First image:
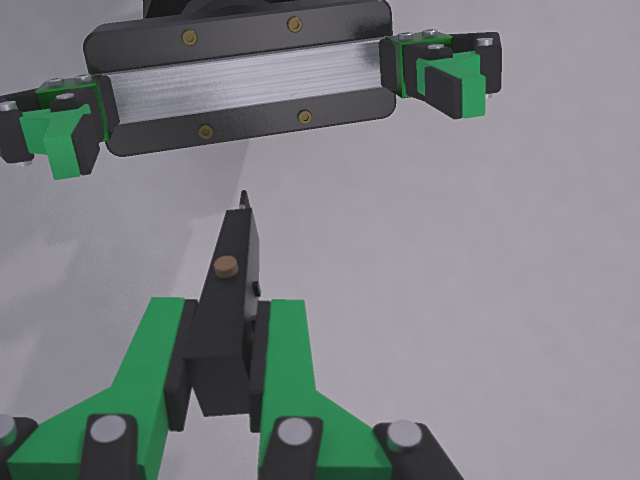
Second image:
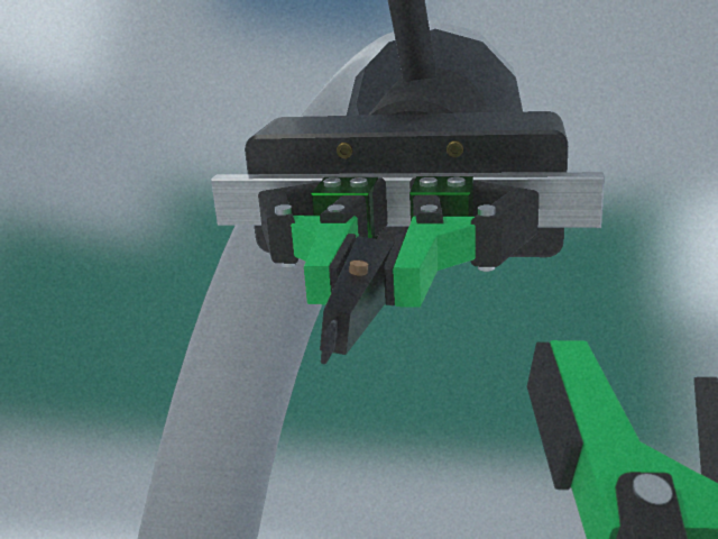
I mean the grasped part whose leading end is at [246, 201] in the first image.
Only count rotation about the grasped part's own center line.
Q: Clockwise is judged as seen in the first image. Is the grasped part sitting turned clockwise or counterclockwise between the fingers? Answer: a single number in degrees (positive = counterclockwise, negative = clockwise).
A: 9

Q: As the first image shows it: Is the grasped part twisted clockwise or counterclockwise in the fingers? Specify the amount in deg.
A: Counterclockwise, 9 deg

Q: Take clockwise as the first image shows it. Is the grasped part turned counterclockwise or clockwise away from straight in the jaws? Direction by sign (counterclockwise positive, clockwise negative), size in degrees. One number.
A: 9

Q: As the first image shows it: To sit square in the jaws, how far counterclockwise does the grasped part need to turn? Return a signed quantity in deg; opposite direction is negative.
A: -9
